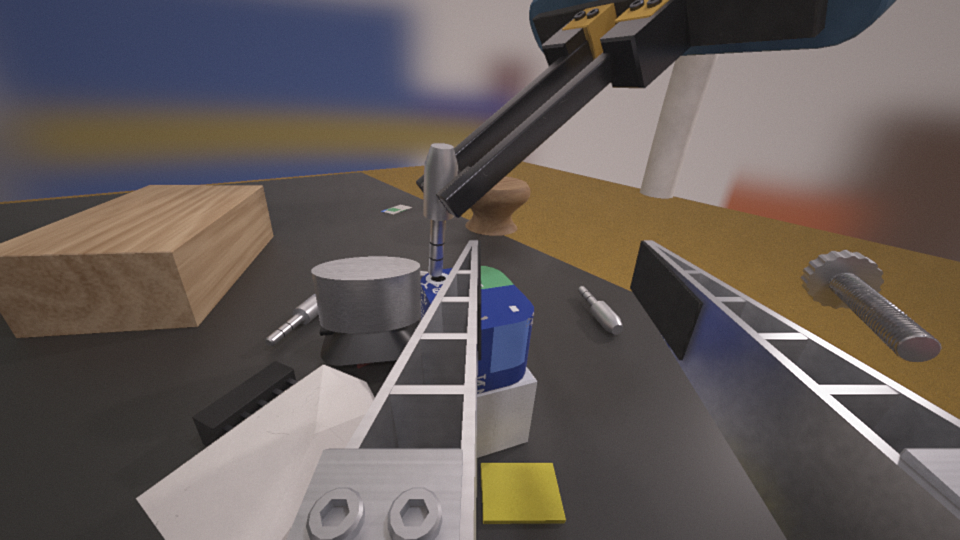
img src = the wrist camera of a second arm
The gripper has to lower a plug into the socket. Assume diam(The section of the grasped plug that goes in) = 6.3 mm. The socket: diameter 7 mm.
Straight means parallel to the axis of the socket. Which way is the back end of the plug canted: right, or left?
It's canted right.

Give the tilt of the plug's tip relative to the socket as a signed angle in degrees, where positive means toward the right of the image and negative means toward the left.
-3°

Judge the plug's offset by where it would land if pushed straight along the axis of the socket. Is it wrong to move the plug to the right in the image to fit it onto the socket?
No

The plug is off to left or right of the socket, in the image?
Left

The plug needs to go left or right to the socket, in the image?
Right

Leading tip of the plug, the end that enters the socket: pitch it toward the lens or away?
Toward the lens

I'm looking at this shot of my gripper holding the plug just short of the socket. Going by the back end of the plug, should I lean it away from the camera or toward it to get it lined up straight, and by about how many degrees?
Away from the camera, 6°

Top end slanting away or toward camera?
toward

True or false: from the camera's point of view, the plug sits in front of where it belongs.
False
